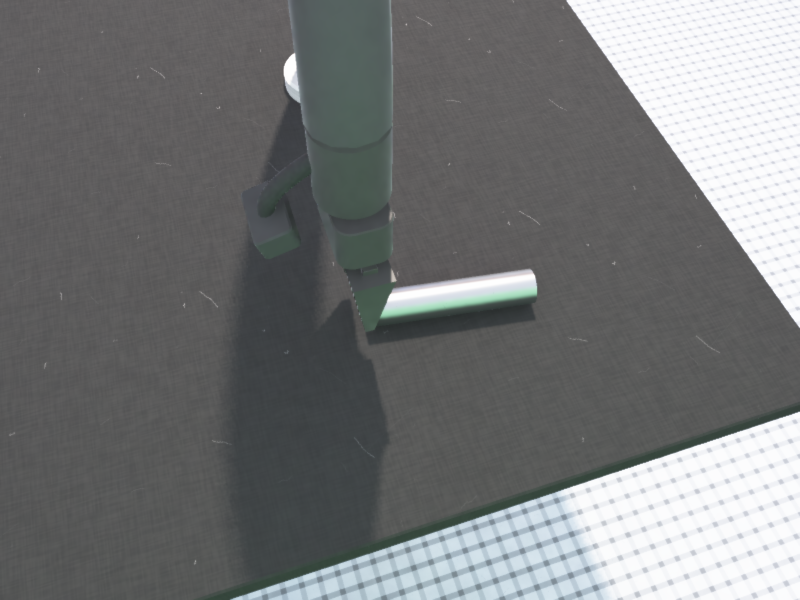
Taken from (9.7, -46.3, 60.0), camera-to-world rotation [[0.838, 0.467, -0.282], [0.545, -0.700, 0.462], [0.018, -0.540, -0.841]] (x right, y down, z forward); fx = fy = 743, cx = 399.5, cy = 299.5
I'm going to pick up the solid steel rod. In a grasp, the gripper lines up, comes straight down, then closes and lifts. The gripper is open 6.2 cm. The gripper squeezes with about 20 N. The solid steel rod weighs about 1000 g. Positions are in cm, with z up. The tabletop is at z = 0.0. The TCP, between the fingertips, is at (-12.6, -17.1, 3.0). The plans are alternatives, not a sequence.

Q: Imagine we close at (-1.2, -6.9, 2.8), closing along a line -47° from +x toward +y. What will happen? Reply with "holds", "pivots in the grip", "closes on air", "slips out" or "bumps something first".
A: slips out

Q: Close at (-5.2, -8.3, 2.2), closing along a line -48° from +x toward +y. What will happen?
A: A finger hits the solid steel rod on the way in.

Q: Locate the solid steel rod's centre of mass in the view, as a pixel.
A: (450, 297)

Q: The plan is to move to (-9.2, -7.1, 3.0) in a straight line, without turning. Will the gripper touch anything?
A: Yes

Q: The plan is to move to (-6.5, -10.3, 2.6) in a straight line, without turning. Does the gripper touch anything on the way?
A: No.

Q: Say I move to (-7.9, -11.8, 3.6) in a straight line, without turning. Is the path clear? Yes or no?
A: Yes
